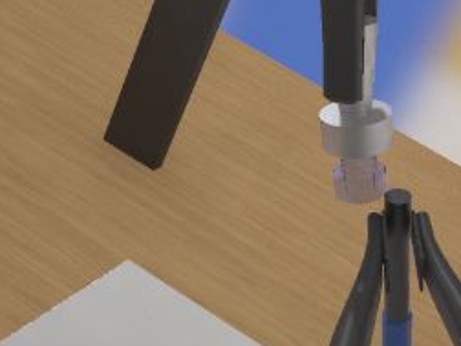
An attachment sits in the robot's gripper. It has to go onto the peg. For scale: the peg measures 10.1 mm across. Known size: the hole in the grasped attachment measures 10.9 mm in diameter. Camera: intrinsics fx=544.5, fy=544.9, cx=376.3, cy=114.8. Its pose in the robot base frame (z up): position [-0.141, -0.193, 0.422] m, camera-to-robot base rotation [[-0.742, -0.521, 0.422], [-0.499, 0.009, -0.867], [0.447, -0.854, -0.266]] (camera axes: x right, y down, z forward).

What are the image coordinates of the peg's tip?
x=397, y=196
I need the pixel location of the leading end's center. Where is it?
x=360, y=190
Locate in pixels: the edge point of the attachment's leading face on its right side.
x=386, y=189
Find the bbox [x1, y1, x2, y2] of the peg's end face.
[384, 188, 411, 203]
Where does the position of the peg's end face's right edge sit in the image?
x=411, y=195
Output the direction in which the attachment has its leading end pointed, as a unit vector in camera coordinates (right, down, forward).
[0.05, 0.92, 0.39]
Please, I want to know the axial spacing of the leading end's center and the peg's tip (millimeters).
0.6 mm
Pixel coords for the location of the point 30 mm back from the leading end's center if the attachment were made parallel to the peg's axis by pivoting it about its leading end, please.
x=358, y=116
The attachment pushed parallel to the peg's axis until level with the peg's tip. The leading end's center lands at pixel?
x=360, y=191
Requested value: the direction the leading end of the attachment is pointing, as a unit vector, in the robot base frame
[-0.35, -0.35, -0.87]
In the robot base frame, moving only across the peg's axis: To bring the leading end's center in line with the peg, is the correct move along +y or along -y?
-y
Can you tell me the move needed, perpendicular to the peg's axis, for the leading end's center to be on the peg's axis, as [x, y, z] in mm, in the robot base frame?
[-12.0, -4.2, 5.8]
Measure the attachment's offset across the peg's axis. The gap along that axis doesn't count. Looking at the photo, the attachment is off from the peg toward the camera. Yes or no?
No
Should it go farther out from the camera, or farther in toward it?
Farther in toward the camera, 3.2 mm.
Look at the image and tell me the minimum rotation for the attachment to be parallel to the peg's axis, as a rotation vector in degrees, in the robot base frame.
[0, -3, 1]
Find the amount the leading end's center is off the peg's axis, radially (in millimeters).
14.0 mm
